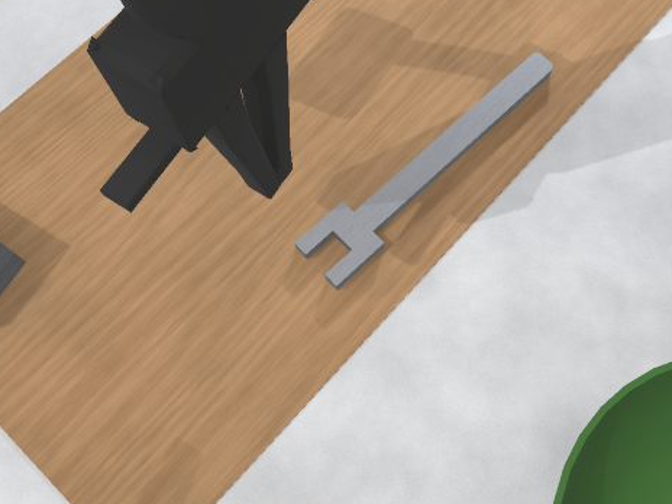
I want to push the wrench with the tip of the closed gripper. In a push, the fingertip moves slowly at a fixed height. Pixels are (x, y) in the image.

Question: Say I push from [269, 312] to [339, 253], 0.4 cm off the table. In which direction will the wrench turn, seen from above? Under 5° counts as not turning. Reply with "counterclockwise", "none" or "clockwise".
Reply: none
